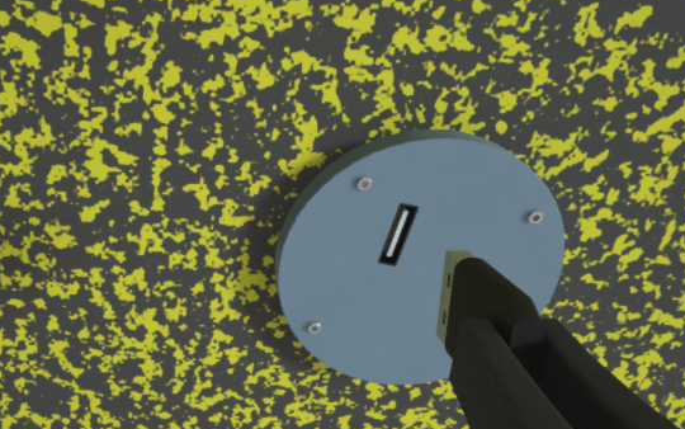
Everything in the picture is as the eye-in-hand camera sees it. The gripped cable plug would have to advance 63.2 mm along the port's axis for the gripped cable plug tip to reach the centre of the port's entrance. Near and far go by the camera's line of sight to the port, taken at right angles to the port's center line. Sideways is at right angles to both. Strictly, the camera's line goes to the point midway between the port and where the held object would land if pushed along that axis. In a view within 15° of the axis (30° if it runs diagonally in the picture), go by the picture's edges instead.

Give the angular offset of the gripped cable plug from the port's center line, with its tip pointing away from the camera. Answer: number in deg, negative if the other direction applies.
6.8
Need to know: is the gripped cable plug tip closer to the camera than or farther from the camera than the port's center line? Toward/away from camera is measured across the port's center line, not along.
closer
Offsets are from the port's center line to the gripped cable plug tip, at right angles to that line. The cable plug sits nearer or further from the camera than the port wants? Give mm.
Nearer, 17.8 mm.
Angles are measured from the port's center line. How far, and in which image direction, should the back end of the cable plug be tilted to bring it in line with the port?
6.2° to the left
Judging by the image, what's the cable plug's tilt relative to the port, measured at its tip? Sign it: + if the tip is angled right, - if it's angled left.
-6.2°
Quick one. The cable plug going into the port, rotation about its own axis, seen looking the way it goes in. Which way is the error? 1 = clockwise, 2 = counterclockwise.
2
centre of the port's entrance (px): (397,235)
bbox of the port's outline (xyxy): [379, 204, 417, 264]
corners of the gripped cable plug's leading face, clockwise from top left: (445,250), (467,250), (456,333), (435,333)
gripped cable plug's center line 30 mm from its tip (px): (509,353)
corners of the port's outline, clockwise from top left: (401,204), (417,207), (394,264), (379,261)
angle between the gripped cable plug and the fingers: 9.2 deg
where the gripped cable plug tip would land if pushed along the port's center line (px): (384,187)
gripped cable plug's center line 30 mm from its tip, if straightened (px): (502,373)
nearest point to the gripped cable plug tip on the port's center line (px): (465,351)
